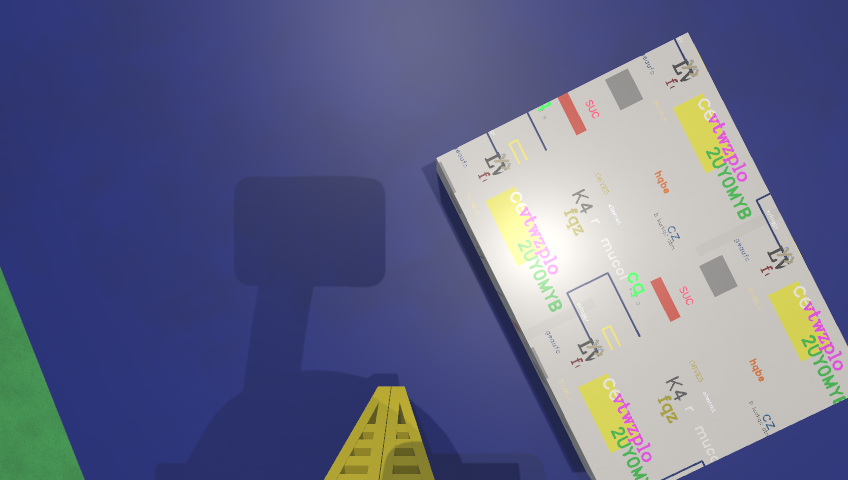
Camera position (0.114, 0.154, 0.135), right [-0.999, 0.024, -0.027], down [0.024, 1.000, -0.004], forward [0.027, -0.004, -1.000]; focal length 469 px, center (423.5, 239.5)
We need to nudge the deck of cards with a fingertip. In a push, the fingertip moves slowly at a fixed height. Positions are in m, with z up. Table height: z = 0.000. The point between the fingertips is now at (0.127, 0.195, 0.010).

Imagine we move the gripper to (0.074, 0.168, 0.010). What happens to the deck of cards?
It slides along with almost no turn.
